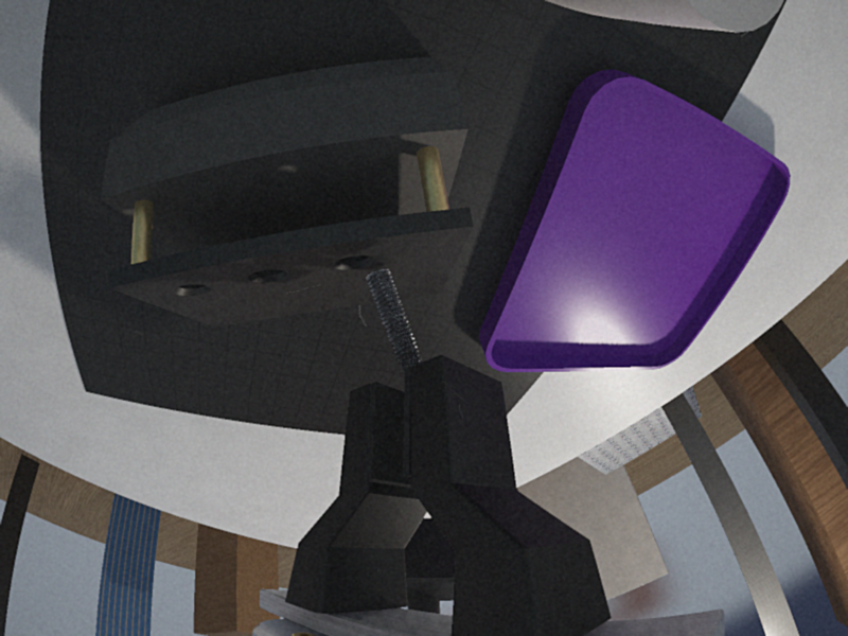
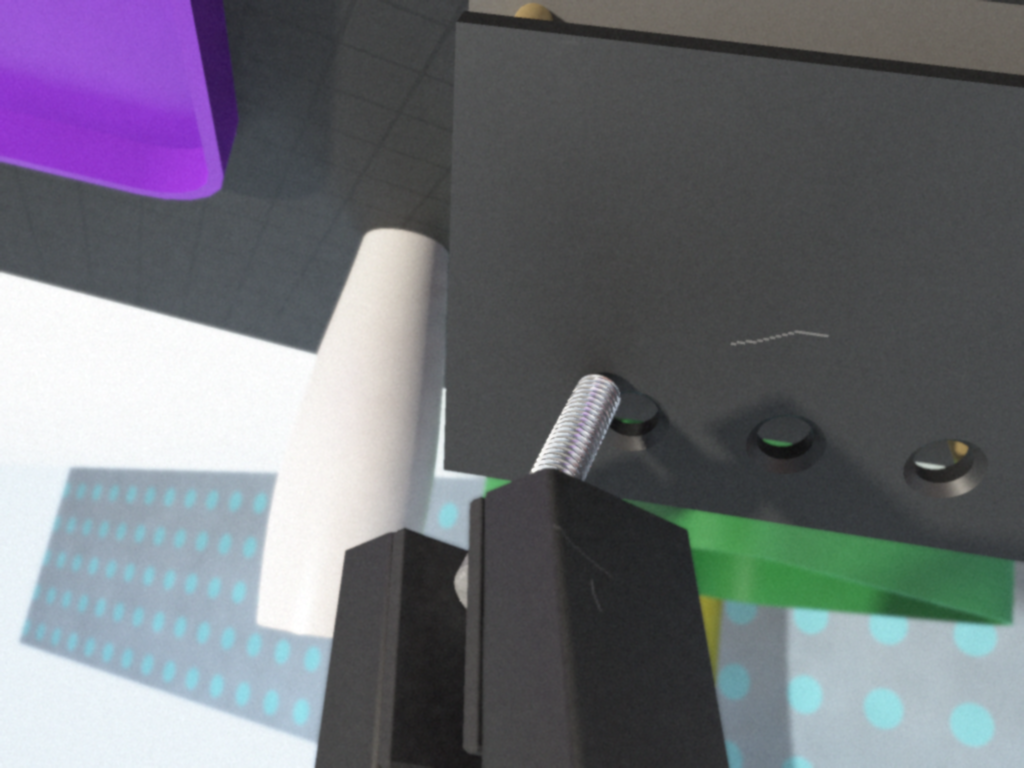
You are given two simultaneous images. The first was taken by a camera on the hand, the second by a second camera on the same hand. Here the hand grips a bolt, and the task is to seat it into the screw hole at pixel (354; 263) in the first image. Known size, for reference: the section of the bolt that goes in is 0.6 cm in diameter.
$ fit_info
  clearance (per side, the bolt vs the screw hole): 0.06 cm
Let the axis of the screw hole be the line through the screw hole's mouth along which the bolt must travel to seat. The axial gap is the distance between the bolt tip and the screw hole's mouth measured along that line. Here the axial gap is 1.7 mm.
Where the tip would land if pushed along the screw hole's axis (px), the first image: [376, 266]
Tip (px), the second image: [598, 392]
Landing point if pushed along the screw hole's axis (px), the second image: [599, 384]
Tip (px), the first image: [377, 273]

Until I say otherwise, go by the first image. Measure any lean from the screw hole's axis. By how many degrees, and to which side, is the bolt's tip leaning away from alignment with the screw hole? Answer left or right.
11.4 degrees, left

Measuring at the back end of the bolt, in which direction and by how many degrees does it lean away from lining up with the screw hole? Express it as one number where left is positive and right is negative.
-11.4°
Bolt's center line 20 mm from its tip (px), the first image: [406, 352]
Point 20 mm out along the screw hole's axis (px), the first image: [366, 351]
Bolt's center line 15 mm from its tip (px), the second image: [562, 466]

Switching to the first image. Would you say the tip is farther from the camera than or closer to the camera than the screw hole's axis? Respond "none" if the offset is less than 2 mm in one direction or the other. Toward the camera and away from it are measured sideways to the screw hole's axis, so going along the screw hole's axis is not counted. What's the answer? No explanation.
Farther

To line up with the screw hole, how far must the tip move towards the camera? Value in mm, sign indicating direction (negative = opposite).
5
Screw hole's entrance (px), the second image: [630, 421]
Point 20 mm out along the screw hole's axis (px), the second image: [621, 530]

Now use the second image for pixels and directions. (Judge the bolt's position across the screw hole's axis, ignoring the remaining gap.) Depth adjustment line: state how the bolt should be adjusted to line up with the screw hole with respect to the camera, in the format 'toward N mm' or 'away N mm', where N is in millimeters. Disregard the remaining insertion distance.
away 5 mm

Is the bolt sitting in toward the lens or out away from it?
in
